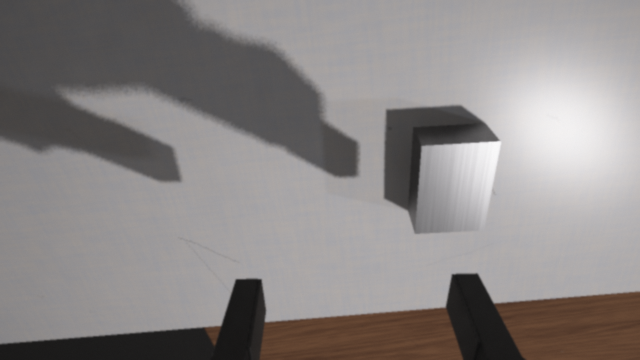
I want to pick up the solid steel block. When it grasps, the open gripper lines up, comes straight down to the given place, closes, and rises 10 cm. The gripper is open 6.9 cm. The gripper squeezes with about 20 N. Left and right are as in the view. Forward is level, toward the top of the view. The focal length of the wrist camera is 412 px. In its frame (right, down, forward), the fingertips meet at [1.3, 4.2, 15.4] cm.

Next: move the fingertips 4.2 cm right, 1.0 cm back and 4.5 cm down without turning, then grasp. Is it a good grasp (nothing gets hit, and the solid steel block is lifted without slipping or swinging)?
No.

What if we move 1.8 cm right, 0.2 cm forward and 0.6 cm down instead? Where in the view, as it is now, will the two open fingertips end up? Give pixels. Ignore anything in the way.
[312, 278] and [492, 274]

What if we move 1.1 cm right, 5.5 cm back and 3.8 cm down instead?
[300, 312] and [432, 309]

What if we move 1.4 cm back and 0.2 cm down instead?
[267, 315] and [441, 311]
